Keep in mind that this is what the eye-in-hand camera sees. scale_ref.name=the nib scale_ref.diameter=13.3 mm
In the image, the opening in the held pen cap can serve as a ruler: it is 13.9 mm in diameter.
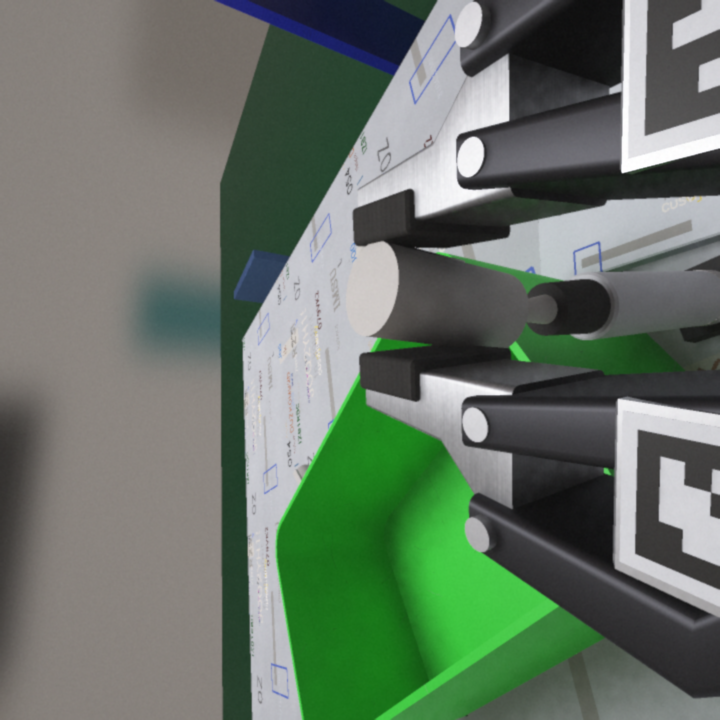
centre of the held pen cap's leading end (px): [496, 312]
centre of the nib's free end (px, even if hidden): [514, 311]
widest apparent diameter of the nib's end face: 19 px
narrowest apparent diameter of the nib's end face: 15 px
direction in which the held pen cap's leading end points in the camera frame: [0.85, 0.09, 0.53]
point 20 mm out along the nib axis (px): [443, 316]
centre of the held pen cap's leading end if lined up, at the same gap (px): [496, 312]
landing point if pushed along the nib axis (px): [514, 311]
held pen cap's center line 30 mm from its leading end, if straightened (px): [377, 321]

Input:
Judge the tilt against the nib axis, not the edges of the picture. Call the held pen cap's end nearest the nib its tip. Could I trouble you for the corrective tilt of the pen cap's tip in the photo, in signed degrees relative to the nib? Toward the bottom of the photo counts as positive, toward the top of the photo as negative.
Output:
-10°

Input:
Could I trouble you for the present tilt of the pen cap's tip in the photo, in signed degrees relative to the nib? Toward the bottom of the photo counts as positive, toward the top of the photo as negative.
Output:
+10°

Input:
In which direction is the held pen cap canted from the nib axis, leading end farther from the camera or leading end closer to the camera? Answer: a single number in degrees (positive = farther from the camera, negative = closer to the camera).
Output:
1
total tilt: 11°
